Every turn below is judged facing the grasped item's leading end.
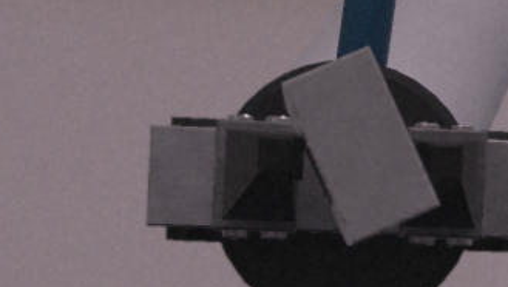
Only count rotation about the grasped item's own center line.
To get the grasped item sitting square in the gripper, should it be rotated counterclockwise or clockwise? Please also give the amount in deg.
26 degrees clockwise
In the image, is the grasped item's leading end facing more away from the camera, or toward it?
Toward
